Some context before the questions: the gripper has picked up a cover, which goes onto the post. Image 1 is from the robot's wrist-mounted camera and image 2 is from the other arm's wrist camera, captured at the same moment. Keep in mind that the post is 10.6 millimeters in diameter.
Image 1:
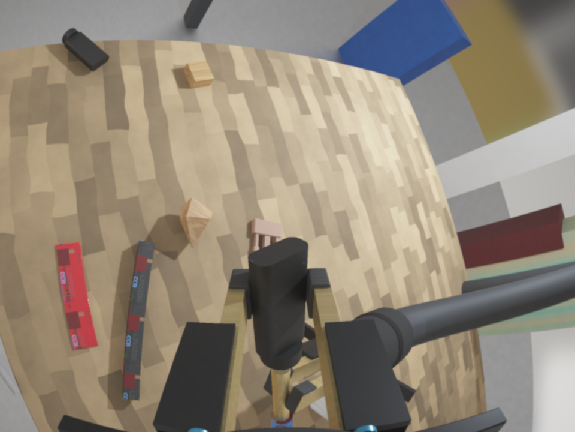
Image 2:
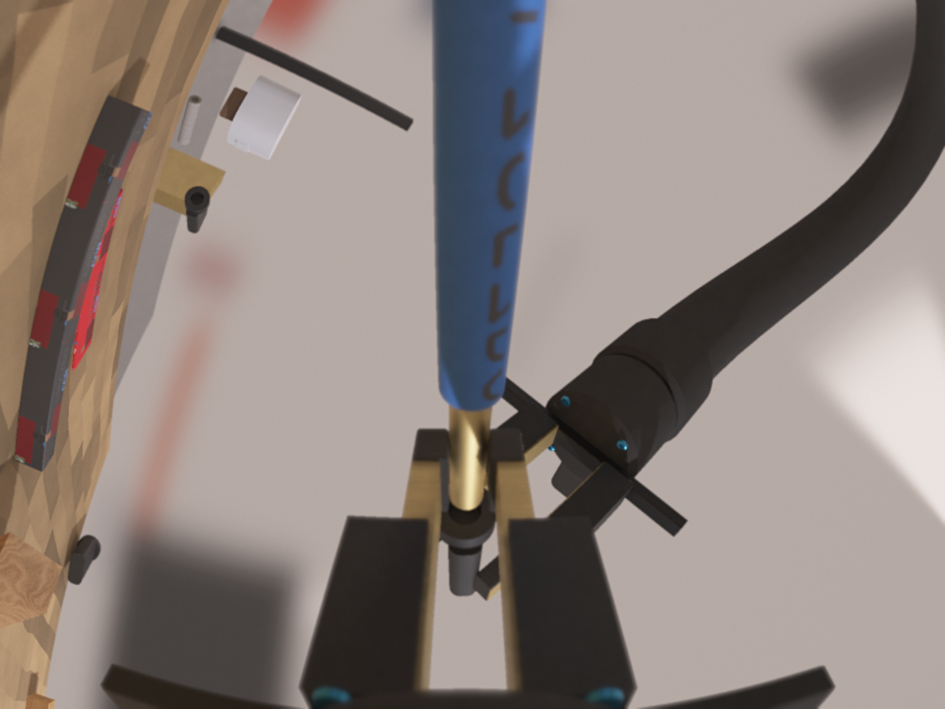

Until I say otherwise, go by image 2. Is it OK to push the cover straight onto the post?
Yes. It's lined up and straight, so slide it straight on.
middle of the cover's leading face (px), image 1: (280, 354)
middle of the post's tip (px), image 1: (280, 367)
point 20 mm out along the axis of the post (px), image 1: (280, 343)
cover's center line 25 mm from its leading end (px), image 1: (280, 320)
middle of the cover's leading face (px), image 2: (464, 509)
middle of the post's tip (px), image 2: (466, 494)
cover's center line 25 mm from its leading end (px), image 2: (463, 536)
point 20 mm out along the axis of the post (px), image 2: (464, 519)
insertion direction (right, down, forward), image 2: [0.03, -0.68, -0.73]
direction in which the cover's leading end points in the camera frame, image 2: [0.03, -0.68, -0.73]
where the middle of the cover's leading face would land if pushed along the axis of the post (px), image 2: (465, 495)
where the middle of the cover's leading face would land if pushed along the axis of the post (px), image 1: (280, 366)
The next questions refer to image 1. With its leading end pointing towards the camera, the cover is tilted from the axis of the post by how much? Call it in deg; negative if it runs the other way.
0
